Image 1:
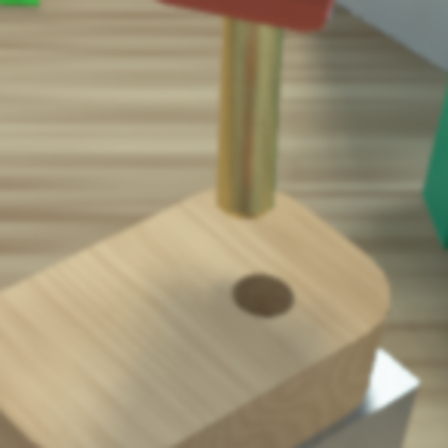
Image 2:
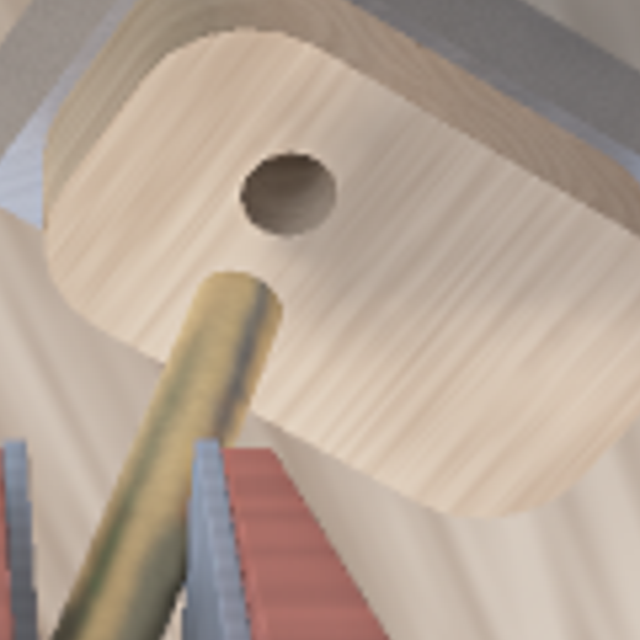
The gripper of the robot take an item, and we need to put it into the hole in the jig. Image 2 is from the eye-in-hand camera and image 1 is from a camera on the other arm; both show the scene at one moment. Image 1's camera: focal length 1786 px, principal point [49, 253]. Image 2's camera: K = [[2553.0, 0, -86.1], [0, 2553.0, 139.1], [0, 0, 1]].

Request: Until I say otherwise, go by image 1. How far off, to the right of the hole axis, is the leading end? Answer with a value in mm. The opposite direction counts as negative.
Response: -3.2

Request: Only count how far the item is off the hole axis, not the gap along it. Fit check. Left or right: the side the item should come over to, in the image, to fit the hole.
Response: Right

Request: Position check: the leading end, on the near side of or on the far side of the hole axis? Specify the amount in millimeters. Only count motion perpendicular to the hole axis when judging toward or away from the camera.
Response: 4.1 mm to the far side

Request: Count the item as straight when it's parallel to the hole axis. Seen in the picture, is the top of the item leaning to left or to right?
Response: left

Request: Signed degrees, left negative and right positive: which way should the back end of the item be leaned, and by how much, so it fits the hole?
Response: +6°

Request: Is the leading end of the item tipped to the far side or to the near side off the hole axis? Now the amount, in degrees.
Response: 20° to the near side
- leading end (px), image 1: [244, 212]
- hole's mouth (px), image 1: [263, 295]
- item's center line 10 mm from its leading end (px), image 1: [248, 117]
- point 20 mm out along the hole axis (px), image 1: [289, 141]
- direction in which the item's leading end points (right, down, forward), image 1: [0.00, 0.93, 0.38]
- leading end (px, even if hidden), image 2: [241, 298]
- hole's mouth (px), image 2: [288, 195]
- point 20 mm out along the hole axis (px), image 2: [320, 357]
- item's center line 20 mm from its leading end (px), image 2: [159, 506]
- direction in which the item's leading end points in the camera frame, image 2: [0.34, -0.58, 0.74]
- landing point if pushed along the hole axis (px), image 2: [233, 243]
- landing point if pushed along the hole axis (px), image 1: [236, 263]

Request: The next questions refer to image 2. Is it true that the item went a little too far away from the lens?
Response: Yes

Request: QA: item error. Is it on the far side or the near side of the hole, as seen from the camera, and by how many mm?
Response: Far side, 3.0 mm

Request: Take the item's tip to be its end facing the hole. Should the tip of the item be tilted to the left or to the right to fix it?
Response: The tip should be tilted to the left.

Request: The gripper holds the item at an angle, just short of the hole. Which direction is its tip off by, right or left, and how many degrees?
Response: Right, 20 degrees
